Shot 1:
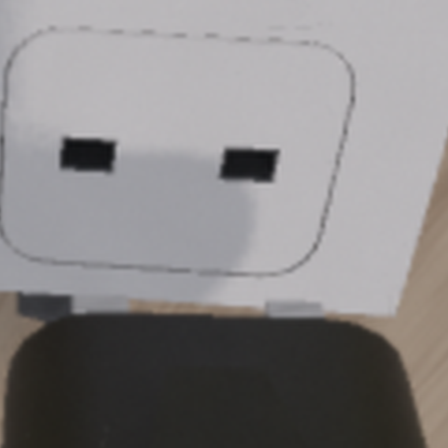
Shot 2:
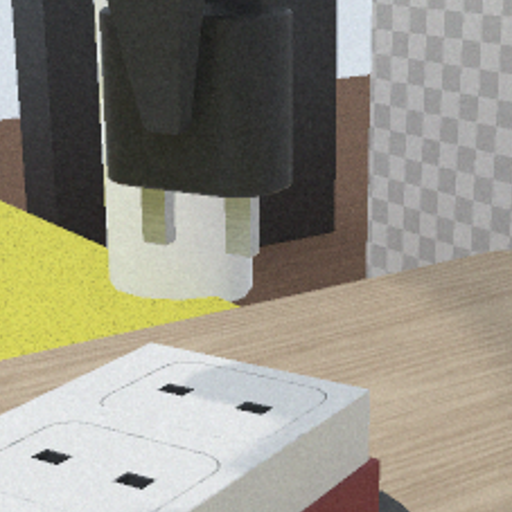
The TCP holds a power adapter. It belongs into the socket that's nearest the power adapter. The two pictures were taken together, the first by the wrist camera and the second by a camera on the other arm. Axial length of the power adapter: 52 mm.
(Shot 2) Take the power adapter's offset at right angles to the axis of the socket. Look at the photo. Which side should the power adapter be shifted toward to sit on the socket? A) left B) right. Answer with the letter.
B

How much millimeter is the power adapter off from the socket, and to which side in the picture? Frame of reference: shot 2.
2.3 mm to the left

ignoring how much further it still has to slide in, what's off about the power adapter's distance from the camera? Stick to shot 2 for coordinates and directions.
it's too close

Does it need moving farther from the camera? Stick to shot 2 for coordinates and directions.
Yes.

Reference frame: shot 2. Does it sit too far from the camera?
No.
